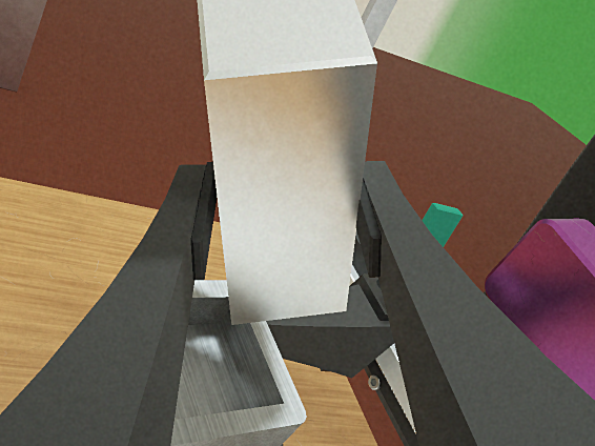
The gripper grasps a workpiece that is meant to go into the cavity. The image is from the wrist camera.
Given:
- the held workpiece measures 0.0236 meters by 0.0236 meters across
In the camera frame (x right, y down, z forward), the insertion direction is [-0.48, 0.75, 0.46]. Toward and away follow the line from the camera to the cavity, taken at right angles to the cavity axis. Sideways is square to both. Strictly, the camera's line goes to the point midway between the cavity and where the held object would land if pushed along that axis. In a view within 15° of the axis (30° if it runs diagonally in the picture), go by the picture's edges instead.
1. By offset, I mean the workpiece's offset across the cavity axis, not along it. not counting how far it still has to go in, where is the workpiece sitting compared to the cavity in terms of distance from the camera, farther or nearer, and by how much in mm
farther, 14.0 mm
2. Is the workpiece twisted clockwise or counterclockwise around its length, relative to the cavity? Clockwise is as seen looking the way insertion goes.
Clockwise
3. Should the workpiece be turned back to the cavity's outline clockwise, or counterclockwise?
counterclockwise
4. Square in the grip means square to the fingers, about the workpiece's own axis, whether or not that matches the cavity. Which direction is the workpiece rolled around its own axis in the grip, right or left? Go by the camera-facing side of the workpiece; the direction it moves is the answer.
Right
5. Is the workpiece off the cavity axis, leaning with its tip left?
No
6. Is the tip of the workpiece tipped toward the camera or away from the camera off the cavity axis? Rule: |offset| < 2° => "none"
Away
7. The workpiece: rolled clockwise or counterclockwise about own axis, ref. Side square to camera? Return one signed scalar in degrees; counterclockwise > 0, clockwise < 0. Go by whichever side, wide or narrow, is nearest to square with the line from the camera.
8
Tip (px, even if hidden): x=281, y=269
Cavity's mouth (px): x=210, y=351
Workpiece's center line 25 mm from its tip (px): x=280, y=199
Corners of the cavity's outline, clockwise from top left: x=137, y=299, x=239, y=296, x=284, y=403, x=173, y=419
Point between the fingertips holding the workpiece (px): x=281, y=177
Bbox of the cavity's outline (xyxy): [137, 296, 284, 419]
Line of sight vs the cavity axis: 44°
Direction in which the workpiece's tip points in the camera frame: [0.02, 0.71, 0.70]
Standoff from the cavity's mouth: 17.6 mm
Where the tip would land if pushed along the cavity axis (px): x=243, y=318
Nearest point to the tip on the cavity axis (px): x=249, y=300
